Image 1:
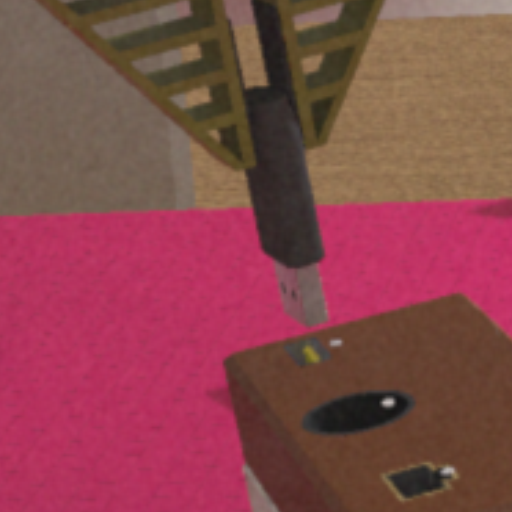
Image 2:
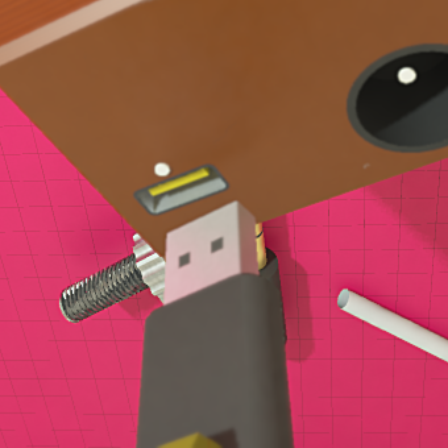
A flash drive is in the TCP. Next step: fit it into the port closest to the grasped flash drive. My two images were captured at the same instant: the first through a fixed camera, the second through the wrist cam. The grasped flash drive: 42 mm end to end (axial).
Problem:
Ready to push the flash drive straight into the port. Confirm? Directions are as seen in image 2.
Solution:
Not yet. Twist the flash drive 7.3° clockwise, as seen from its rear end. Shift the flash drive 4.3 mm left and 2.7 mm away from the camera. Then slide it straight in.
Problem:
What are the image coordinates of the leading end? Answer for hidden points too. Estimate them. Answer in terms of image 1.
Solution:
(306, 317)
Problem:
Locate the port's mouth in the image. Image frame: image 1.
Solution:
(307, 352)
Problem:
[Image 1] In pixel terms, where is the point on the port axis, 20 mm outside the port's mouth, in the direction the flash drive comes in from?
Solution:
(286, 249)
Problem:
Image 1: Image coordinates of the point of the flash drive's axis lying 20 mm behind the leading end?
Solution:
(284, 213)
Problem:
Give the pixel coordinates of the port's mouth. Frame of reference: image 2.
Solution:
(181, 190)
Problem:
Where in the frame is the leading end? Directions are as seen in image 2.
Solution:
(210, 224)
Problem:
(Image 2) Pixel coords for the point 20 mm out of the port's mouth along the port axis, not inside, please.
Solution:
(176, 316)
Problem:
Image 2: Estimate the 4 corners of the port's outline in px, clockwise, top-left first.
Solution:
(135, 193), (210, 165), (227, 186), (153, 214)
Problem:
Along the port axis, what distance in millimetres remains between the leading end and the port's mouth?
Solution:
8.2 mm
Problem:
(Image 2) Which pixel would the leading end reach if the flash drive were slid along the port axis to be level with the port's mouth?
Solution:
(210, 178)
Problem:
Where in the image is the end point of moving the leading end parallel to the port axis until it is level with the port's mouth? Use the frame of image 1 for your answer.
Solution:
(315, 359)
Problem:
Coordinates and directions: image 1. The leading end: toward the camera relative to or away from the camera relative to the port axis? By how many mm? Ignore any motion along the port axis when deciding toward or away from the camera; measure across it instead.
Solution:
5.0 mm toward
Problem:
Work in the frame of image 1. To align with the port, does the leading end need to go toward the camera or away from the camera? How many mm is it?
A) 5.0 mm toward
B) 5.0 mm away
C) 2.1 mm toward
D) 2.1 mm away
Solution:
B
